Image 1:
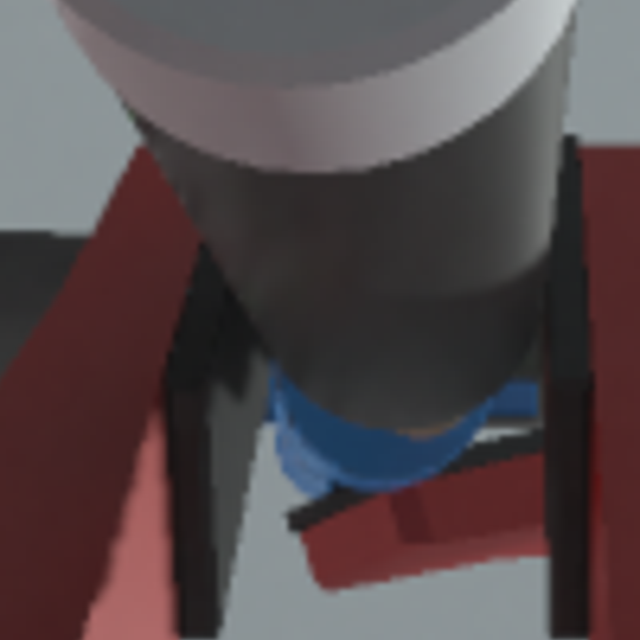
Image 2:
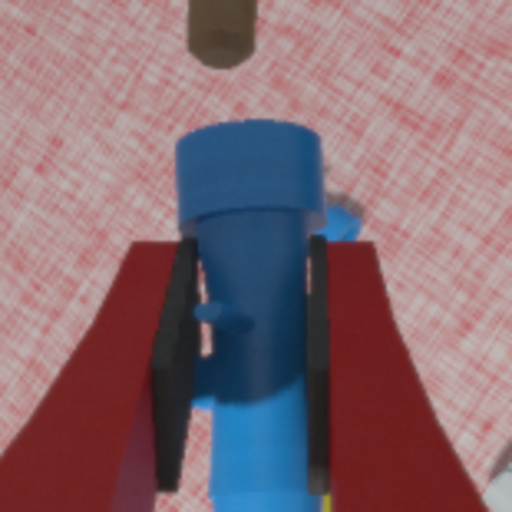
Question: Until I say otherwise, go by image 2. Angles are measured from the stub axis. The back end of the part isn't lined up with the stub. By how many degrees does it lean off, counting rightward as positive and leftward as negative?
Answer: +4°
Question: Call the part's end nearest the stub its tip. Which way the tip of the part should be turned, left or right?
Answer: It should be turned to the right.
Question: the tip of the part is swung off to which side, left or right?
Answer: left
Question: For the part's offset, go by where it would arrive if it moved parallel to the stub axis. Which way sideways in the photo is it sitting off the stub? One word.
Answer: right
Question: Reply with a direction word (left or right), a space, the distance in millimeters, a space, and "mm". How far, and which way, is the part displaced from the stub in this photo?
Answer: right 2.9 mm
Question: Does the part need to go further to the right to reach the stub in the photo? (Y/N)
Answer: N
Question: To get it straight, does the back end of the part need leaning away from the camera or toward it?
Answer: Toward the camera
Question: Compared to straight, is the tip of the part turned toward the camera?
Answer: Yes
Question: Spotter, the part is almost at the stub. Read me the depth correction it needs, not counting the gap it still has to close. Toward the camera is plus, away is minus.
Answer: +1.5 mm
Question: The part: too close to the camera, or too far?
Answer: Too far
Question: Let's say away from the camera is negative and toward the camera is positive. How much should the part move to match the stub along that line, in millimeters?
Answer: +1.5 mm
